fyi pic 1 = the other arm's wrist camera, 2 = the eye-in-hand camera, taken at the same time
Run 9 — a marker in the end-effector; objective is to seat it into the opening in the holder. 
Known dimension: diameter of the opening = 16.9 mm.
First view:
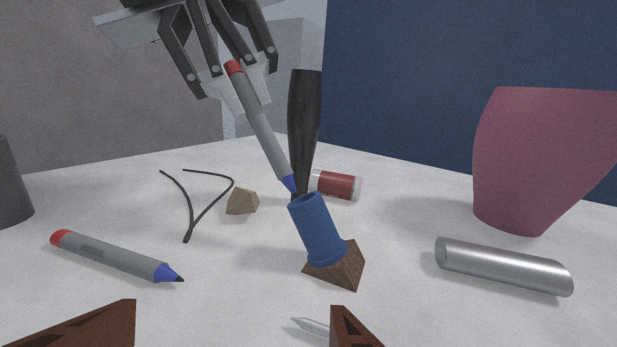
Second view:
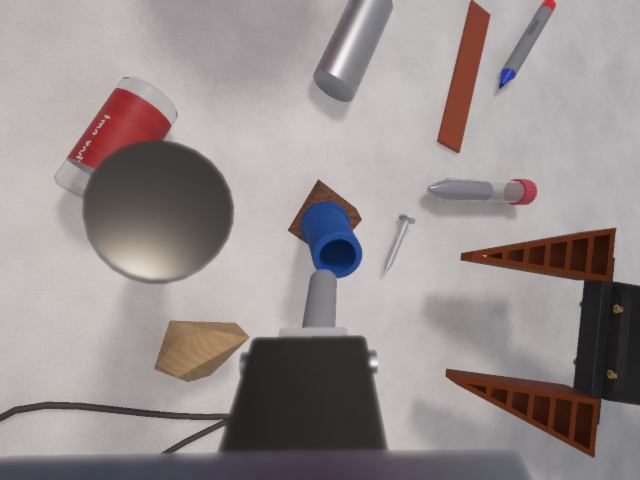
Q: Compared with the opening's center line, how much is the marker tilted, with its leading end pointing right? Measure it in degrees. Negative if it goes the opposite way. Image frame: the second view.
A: +10.5
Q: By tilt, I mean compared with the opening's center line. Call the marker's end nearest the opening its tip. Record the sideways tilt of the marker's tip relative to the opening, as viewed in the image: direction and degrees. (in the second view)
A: Right, 10.5°
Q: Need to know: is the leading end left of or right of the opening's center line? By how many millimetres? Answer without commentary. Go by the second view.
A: Left, 6.4 mm
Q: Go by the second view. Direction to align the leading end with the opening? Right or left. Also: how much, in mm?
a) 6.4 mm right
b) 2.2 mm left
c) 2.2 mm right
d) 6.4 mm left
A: a
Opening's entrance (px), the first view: [303, 198]
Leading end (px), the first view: [297, 198]
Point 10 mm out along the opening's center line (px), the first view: [296, 184]
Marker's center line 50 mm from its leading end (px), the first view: [262, 130]
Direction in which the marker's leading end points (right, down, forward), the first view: [0.45, 0.89, -0.05]
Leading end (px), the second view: [325, 263]
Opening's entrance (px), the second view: [337, 256]
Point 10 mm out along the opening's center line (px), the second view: [341, 266]
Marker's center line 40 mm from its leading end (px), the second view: [319, 316]
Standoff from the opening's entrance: 0.7 mm
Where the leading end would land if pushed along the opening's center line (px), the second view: [324, 262]
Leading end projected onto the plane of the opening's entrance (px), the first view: [297, 199]
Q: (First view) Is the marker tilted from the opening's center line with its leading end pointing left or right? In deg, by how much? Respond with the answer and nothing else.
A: Right, 2.2°
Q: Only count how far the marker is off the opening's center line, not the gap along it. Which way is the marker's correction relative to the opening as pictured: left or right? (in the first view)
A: Right
